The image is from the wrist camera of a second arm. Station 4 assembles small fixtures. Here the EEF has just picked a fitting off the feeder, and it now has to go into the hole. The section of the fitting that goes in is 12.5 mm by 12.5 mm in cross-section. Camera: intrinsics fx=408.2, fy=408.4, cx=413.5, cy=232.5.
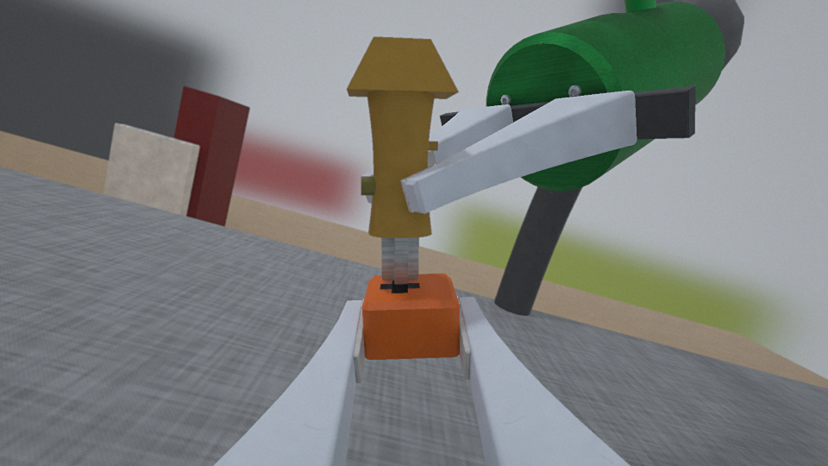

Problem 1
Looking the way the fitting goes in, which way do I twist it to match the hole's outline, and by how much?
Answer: Clockwise, 5.5°
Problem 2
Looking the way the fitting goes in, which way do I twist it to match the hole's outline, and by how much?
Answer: Clockwise, 5.5°
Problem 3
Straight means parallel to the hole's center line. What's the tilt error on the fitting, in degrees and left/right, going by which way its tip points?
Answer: 2.1° left
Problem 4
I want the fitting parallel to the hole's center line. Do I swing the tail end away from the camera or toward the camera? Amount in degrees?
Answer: Toward, 0.4 degrees
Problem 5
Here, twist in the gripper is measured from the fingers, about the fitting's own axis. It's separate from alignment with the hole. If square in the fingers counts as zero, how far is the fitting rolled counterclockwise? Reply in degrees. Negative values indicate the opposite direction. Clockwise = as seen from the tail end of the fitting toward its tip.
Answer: -31.5
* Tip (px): (399, 278)
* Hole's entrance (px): (399, 286)
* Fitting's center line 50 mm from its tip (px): (400, 129)
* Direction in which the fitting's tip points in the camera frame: [-0.01, 0.98, 0.21]
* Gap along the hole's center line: 2 mm
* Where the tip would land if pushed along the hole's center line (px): (400, 284)
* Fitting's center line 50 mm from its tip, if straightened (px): (394, 129)
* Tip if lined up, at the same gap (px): (399, 280)
